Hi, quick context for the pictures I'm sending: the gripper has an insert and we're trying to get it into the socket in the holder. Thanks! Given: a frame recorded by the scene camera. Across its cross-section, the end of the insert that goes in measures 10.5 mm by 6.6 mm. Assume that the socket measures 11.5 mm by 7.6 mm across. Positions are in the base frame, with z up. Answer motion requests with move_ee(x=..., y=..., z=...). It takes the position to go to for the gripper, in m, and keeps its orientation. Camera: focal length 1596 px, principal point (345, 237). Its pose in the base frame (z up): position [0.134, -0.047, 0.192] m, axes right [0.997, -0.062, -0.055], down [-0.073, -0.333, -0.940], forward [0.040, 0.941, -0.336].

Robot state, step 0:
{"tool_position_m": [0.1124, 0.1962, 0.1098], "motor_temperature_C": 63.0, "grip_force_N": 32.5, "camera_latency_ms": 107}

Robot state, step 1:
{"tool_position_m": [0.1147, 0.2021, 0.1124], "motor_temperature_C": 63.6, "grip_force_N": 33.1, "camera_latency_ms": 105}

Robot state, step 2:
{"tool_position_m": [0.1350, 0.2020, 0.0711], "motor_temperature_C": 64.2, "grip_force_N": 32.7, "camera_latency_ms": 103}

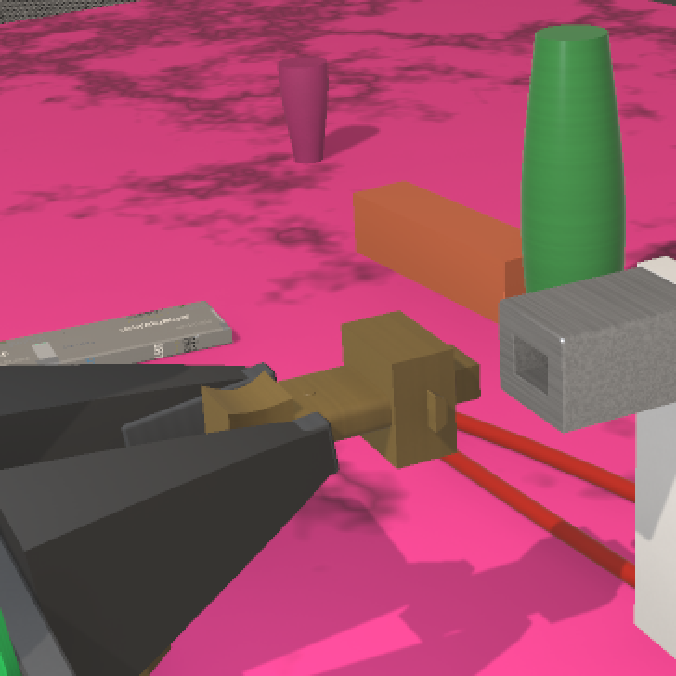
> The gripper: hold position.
move_ee(x=0.1350, y=0.2020, z=0.0711)
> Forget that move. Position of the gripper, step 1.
[0.1147, 0.2021, 0.1124]
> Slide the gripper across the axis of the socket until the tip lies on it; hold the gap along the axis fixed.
move_ee(x=0.1364, y=0.1984, z=0.0709)
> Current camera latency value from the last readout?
103 ms
